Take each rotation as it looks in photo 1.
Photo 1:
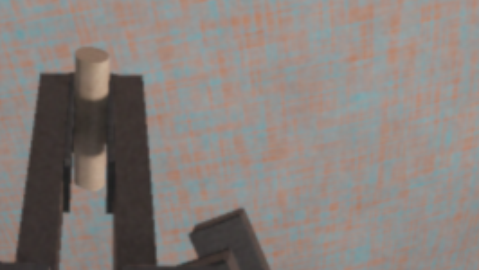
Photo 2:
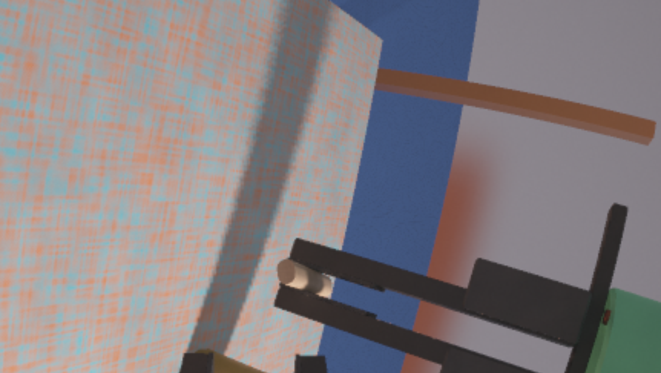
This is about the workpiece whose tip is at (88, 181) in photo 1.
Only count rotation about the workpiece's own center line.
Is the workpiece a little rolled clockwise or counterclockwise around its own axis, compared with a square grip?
Clockwise

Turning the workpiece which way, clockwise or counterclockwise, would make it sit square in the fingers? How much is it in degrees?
Counterclockwise, 28°
